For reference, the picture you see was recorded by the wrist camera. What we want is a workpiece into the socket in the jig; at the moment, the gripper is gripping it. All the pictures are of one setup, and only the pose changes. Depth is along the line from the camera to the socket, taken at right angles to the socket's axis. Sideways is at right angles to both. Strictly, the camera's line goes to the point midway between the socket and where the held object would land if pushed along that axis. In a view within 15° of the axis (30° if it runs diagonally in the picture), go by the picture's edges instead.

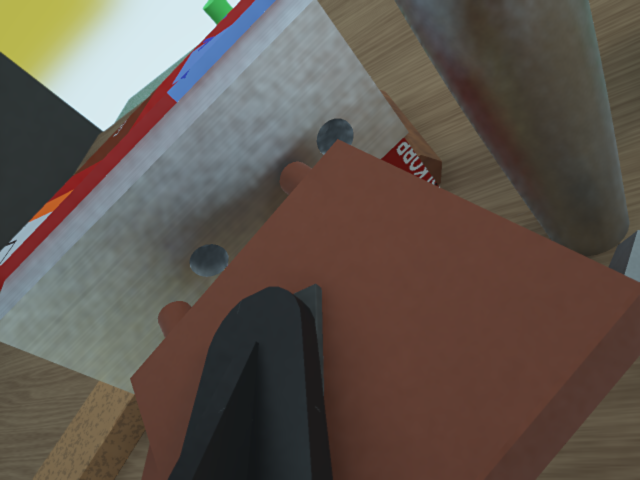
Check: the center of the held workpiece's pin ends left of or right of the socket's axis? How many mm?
left, 10.4 mm
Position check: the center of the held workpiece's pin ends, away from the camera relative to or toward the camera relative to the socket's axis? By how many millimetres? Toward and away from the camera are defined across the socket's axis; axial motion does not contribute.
away, 3.4 mm
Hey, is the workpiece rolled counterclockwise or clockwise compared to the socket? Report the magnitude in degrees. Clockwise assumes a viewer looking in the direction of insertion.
0°
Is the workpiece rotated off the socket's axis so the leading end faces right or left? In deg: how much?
left, 10°
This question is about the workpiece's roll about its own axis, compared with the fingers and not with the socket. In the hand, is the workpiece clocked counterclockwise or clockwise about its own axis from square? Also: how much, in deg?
0°
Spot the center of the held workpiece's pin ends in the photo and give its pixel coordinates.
x=234, y=245
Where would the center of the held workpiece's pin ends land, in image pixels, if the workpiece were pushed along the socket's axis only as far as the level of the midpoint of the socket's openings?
x=230, y=236
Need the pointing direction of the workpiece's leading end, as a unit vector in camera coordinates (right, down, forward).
[-0.52, -0.43, 0.74]

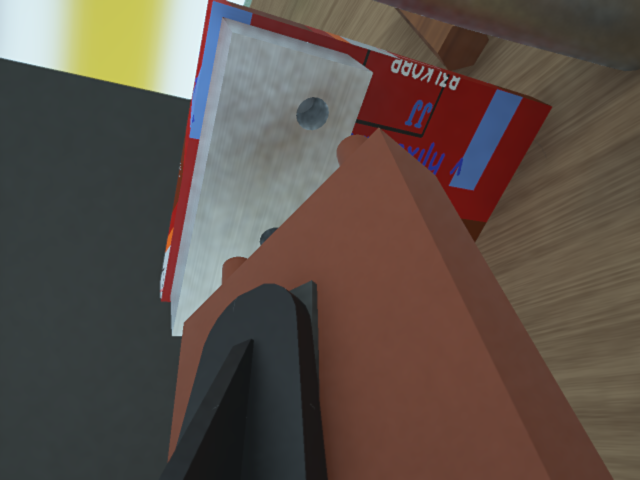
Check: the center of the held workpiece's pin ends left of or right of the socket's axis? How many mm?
left, 3.1 mm
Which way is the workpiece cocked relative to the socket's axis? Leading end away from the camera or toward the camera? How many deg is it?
toward, 3°
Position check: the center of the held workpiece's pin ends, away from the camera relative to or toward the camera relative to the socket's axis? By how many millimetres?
toward, 8.3 mm
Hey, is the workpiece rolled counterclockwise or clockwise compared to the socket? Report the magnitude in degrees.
clockwise, 23°
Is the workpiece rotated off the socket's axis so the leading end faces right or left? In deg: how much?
right, 10°
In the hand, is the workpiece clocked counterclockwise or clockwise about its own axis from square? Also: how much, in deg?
counterclockwise, 11°
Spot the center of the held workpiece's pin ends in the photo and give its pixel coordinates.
x=291, y=212
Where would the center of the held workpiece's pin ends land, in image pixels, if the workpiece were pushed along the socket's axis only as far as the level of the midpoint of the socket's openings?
x=267, y=160
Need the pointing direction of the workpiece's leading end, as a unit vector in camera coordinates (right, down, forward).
[-0.13, -0.66, 0.74]

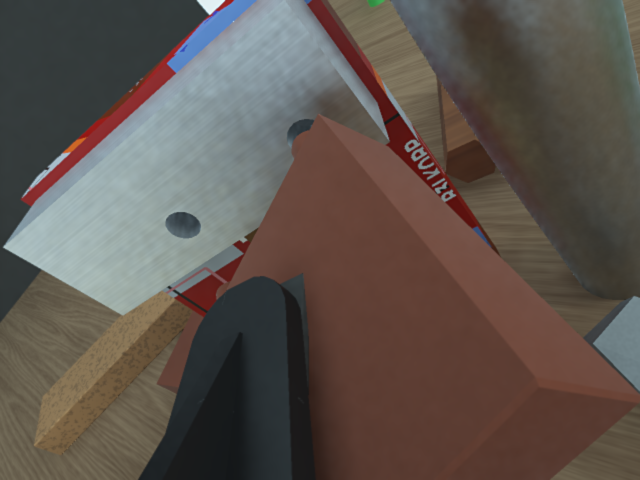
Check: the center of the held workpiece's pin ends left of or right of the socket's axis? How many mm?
right, 6.1 mm
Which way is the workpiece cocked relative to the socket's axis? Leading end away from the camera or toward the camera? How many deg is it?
away, 9°
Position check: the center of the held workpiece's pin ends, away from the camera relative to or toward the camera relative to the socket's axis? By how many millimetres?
away, 1.5 mm
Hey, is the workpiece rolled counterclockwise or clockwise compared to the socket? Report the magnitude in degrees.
counterclockwise, 22°
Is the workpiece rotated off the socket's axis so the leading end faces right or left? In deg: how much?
left, 12°
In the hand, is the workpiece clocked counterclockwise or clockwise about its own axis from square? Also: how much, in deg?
counterclockwise, 22°
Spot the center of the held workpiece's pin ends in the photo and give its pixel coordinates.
x=267, y=224
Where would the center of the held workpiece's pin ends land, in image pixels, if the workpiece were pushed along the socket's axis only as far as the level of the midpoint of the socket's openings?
x=269, y=193
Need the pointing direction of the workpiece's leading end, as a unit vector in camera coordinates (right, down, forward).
[-0.28, -0.56, 0.78]

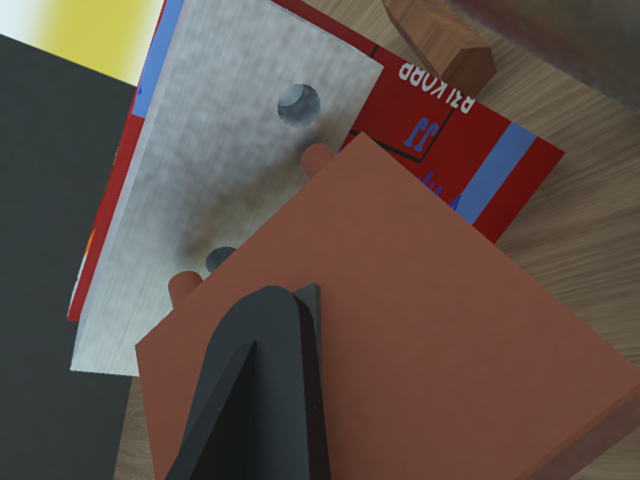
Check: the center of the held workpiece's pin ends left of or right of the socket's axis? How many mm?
left, 3.8 mm
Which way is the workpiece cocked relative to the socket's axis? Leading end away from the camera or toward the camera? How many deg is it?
toward, 5°
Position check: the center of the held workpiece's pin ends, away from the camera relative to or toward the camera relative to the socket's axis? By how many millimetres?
away, 4.5 mm
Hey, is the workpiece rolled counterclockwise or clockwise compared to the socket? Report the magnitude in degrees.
clockwise, 24°
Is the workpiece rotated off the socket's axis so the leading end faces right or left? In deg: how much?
left, 7°
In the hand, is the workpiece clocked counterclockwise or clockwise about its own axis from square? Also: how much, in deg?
0°
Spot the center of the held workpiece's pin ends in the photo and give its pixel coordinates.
x=248, y=221
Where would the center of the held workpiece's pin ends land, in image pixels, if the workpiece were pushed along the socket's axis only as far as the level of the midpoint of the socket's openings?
x=246, y=215
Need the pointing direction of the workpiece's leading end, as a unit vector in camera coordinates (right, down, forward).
[-0.41, -0.58, 0.71]

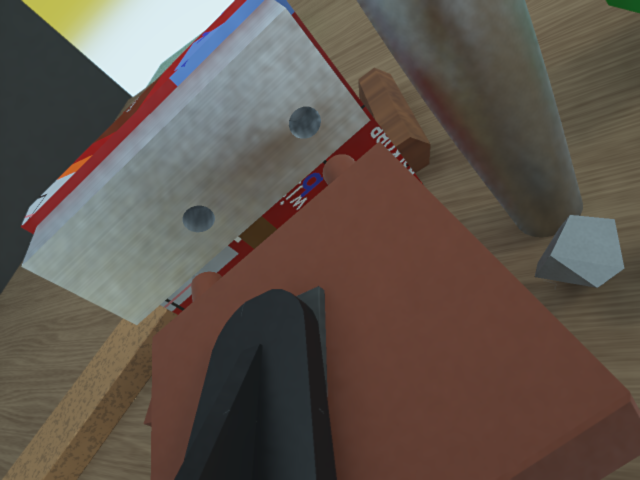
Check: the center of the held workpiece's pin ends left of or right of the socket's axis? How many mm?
0.0 mm
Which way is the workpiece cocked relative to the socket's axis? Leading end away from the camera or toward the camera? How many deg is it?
0°
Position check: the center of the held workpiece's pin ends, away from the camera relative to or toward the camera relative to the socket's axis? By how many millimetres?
0.0 mm
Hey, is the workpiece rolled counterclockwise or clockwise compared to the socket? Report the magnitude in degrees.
0°
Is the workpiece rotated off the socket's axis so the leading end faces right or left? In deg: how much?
0°
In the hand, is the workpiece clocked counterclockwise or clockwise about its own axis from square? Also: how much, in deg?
0°
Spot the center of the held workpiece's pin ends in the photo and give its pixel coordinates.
x=270, y=227
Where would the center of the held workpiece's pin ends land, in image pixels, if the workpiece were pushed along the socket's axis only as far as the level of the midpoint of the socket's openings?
x=250, y=172
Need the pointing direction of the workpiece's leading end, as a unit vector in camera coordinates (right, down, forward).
[-0.28, -0.56, 0.78]

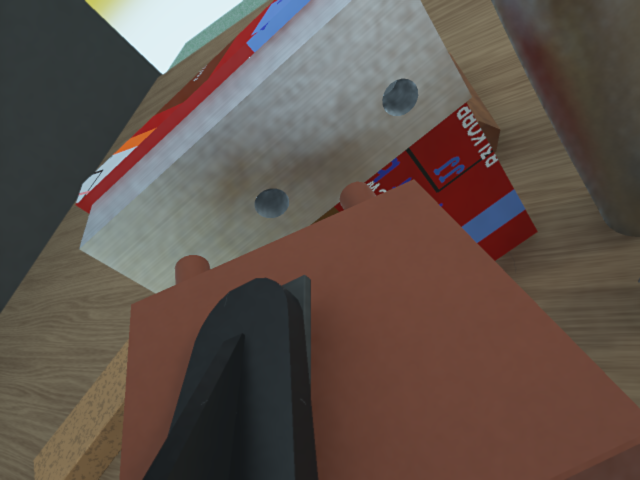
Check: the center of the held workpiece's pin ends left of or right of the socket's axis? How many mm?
left, 17.4 mm
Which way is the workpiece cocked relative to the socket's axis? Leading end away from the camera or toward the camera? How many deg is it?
away, 1°
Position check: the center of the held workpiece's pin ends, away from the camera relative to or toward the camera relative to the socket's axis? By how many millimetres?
away, 4.3 mm
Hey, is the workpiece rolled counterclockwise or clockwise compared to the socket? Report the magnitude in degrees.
clockwise, 20°
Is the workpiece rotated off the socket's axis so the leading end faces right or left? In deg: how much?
left, 3°
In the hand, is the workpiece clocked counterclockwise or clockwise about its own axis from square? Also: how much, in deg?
clockwise, 20°
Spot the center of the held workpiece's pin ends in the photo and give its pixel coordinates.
x=274, y=230
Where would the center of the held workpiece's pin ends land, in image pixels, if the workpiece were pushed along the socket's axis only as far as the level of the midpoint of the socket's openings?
x=265, y=199
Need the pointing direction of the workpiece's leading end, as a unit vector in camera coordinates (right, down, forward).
[-0.28, -0.56, 0.78]

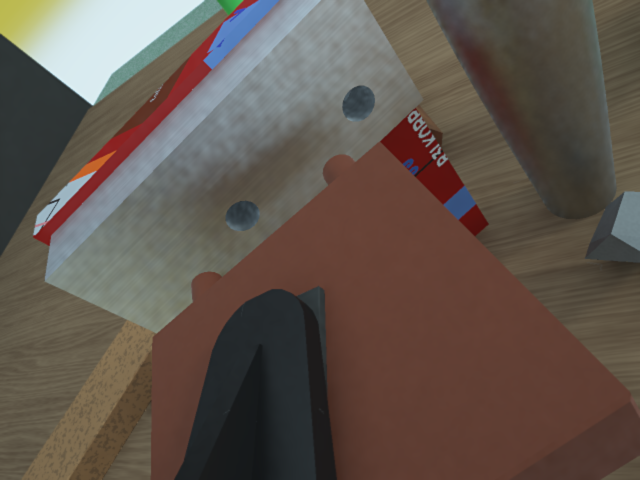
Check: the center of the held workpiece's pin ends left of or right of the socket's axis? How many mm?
left, 12.9 mm
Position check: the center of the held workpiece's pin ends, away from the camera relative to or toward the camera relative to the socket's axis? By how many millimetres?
away, 0.7 mm
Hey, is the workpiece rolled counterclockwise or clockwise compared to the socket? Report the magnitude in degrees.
0°
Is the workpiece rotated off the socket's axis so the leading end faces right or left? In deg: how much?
right, 5°
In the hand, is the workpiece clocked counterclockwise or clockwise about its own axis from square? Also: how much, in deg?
0°
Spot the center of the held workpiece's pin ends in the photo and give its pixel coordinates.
x=270, y=227
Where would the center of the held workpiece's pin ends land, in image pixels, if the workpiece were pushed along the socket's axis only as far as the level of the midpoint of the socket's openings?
x=253, y=197
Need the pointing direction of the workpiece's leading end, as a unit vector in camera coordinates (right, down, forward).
[-0.28, -0.56, 0.78]

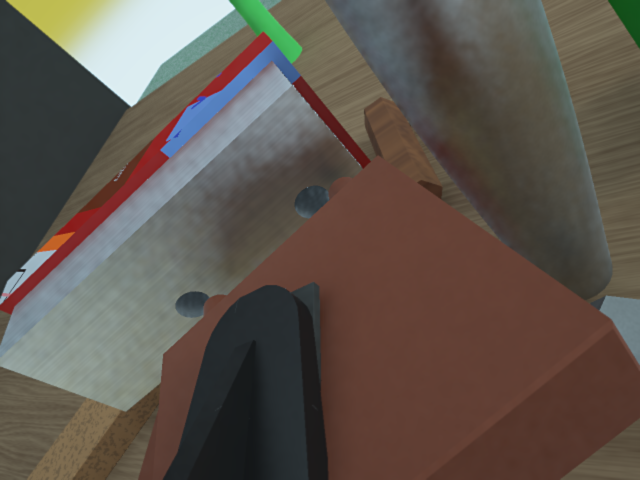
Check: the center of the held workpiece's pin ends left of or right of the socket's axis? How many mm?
right, 6.1 mm
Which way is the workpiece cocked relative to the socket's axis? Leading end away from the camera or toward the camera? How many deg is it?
away, 10°
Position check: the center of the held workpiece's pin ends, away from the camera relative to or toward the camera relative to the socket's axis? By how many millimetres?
toward, 2.5 mm
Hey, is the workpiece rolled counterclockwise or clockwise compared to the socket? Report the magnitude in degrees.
0°
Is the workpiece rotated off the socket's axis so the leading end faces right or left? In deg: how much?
0°
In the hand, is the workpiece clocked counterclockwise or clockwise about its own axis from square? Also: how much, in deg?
0°
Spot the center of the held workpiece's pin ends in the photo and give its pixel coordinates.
x=280, y=250
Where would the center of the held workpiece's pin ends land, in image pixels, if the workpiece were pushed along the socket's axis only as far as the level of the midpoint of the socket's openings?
x=275, y=237
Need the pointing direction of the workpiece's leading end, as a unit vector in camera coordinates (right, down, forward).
[-0.25, -0.42, 0.87]
